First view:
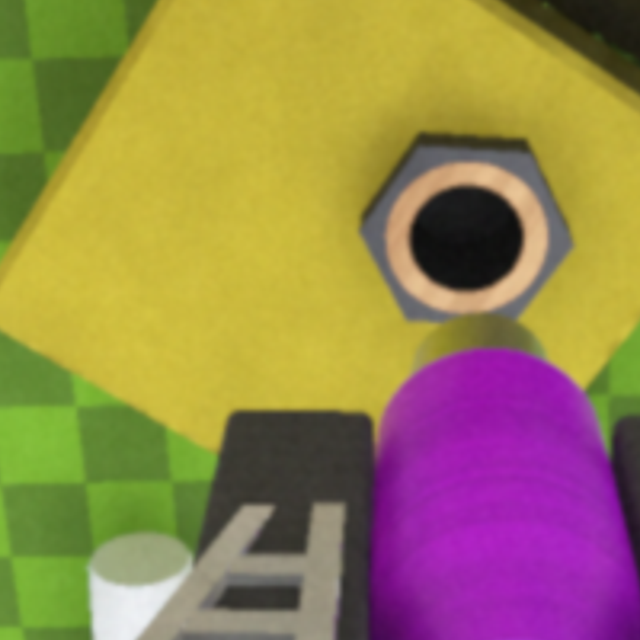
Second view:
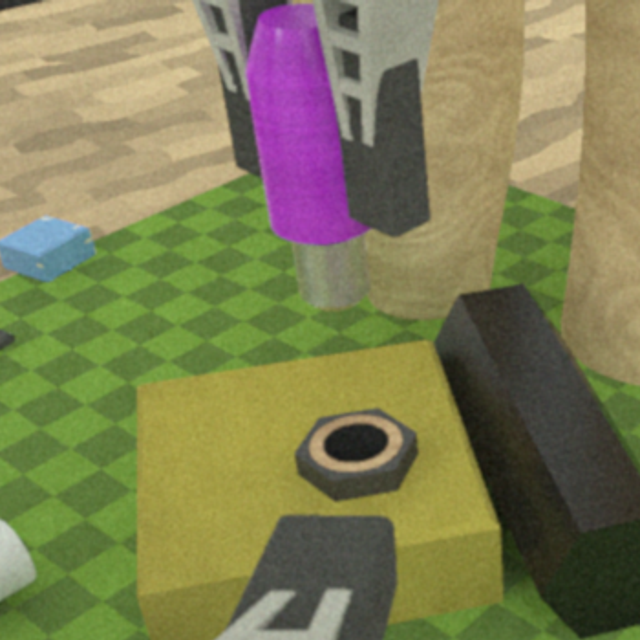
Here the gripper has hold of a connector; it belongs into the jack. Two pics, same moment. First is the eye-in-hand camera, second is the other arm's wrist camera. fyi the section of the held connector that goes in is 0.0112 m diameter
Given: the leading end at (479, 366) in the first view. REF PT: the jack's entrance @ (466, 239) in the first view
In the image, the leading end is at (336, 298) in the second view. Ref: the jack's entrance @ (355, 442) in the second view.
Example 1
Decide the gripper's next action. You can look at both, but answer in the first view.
It's lined up and straight, so push it straight in.
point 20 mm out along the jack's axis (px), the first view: (475, 322)
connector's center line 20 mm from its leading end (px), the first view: (492, 492)
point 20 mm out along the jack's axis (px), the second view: (342, 345)
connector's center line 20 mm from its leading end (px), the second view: (320, 181)
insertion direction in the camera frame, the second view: [0.02, 0.80, 0.61]
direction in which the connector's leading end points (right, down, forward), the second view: [0.02, 0.80, 0.61]
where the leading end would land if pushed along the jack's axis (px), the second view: (355, 442)
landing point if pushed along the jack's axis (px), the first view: (466, 239)
